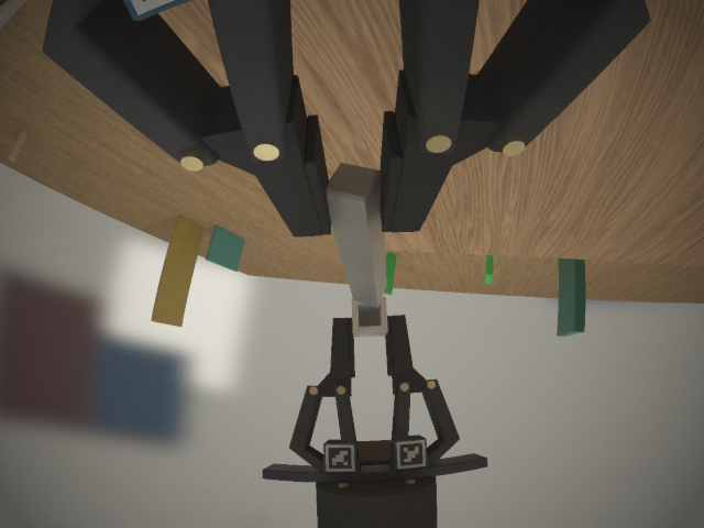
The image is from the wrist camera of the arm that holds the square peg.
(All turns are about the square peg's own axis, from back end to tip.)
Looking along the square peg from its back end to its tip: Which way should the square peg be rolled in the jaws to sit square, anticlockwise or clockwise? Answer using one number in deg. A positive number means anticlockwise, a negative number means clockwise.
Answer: +24
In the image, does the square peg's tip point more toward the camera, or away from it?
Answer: away
